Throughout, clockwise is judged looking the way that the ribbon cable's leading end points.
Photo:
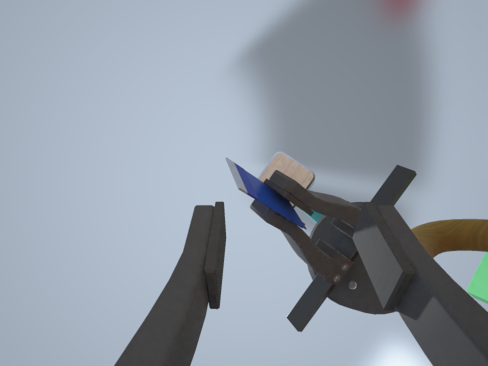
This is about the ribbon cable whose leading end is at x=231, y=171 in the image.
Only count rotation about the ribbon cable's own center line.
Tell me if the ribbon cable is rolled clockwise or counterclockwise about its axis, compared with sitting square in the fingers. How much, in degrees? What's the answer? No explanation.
17 degrees counterclockwise
